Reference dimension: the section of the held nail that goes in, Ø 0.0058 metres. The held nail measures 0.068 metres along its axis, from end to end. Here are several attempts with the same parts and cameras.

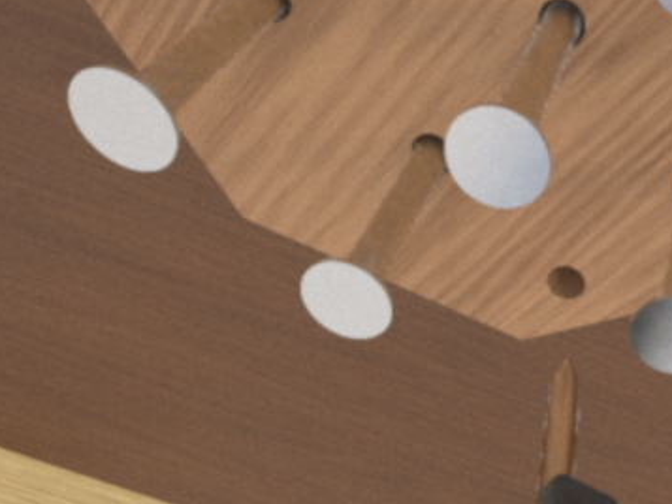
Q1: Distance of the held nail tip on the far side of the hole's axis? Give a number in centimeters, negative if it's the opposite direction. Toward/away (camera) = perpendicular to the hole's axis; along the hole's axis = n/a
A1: 0.93

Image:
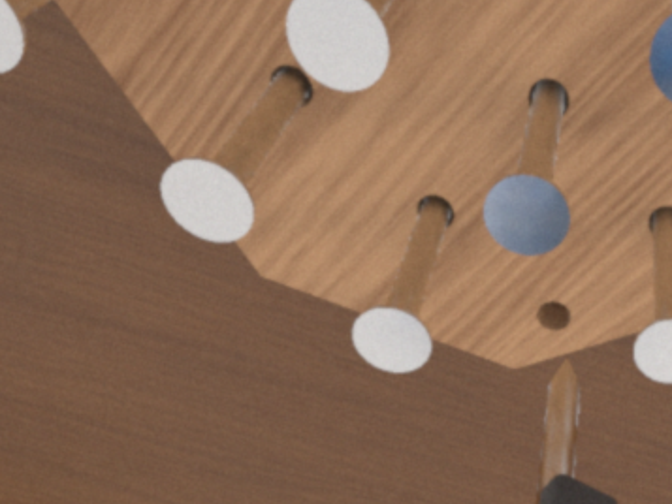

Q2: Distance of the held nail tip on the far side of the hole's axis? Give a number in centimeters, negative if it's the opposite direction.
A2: -0.83

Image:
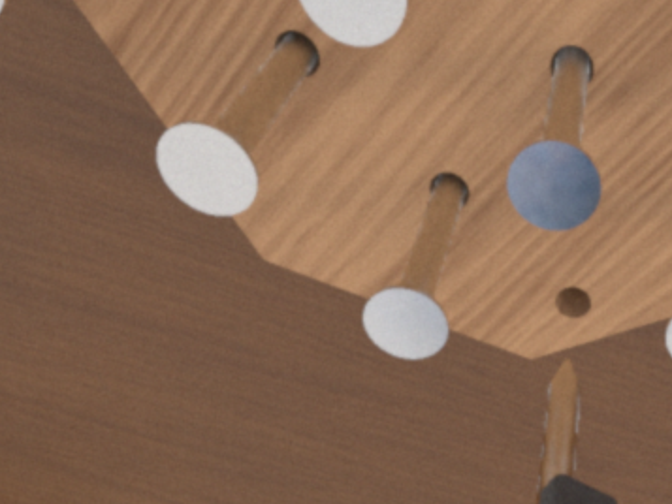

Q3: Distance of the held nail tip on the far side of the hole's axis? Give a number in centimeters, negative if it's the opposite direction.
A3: 0.00

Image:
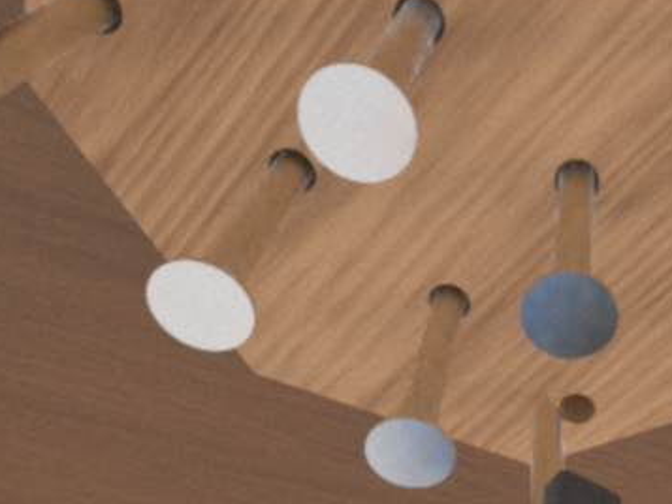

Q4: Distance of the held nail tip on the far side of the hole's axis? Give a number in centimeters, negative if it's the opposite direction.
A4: -0.26

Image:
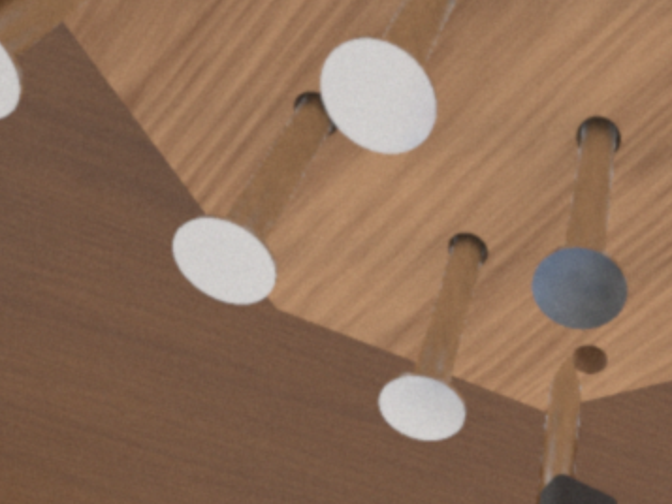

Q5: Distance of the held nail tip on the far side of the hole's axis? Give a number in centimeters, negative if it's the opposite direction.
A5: -0.69

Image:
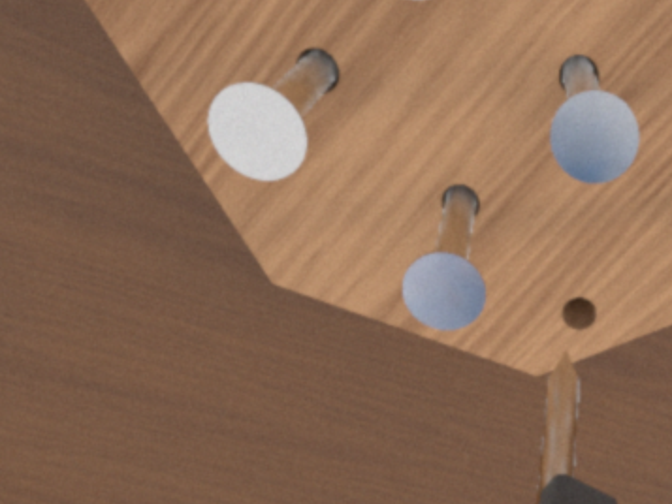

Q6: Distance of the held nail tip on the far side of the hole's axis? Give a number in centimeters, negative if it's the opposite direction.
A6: -0.25

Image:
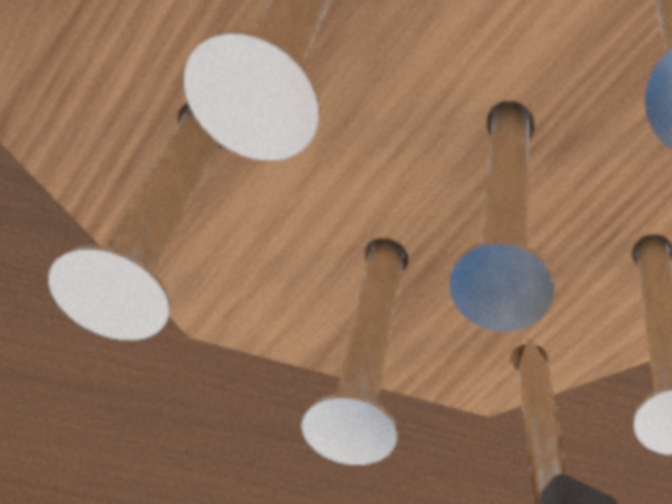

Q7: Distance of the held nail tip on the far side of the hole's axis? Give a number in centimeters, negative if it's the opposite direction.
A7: -0.70

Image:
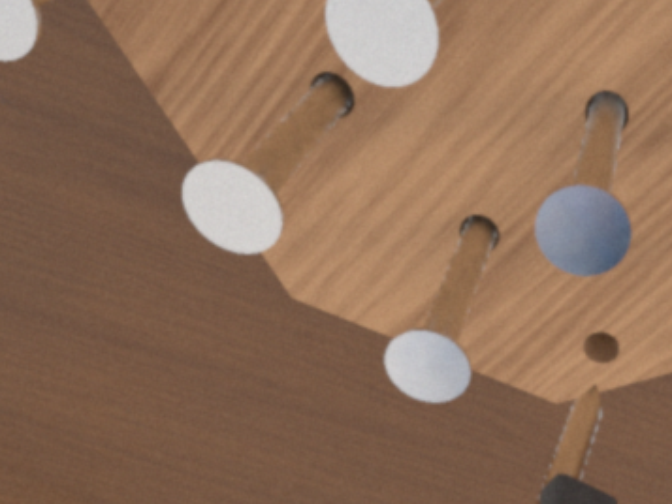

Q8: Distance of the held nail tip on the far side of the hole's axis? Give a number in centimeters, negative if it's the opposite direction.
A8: 0.19
